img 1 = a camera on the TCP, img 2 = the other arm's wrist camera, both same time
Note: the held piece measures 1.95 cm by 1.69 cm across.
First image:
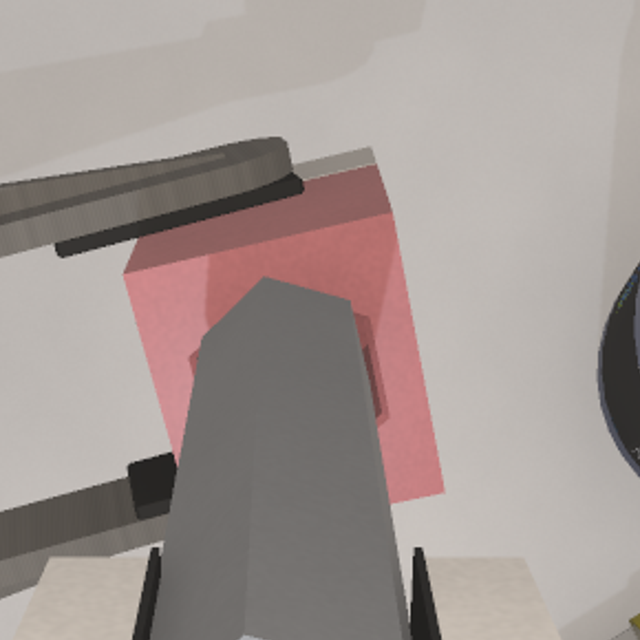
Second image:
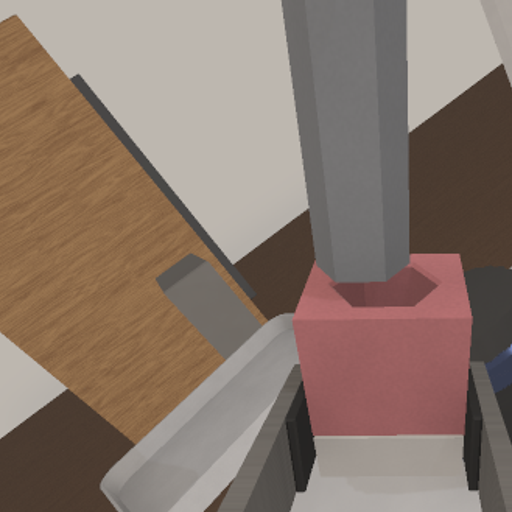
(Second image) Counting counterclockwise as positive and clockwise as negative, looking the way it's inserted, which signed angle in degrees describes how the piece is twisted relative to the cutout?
1.5°

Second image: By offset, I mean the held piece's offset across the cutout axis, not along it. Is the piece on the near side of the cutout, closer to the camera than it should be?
No

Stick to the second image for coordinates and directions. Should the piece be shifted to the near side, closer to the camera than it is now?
Yes

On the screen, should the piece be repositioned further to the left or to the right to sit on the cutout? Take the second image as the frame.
It should be repositioned further to the right.

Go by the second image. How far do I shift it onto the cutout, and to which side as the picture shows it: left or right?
4.4 mm to the right

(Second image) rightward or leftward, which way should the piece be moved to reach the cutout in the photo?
rightward
